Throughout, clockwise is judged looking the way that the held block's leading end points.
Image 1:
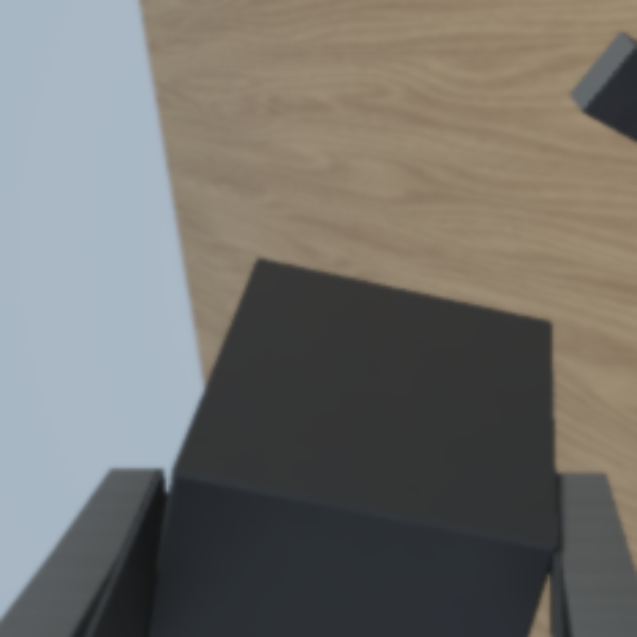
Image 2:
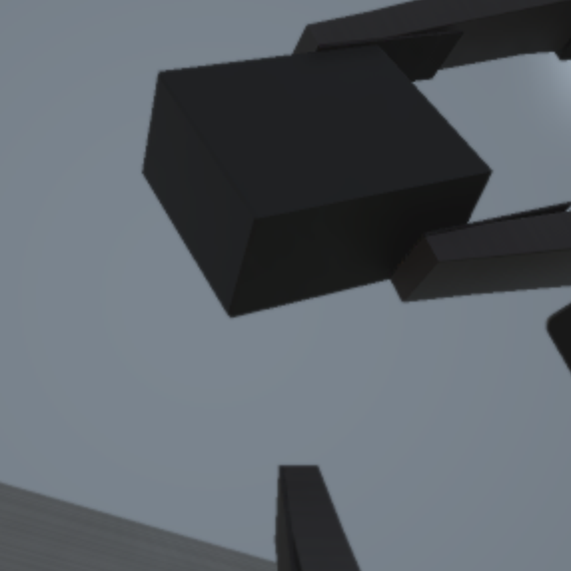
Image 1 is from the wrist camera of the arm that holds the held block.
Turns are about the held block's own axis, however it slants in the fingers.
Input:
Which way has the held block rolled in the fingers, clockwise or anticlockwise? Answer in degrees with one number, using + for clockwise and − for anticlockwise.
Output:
+13.1

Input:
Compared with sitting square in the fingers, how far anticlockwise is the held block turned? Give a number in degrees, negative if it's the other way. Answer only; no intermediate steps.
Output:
-13.1
